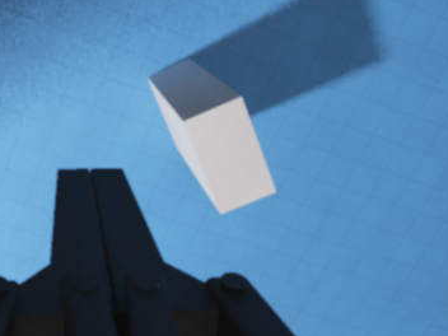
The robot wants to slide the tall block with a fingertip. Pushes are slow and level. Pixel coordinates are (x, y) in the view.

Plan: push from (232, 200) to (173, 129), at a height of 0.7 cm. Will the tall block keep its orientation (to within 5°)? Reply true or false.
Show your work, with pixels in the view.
In the view, it goes mostly up.
The center of mass is at (203, 126). Projected to the push's height, it's at (185, 107).
The push's line passes left of the center of mass.
Pushing up, left of the center of mass, turns it clockwise.
Answer: false
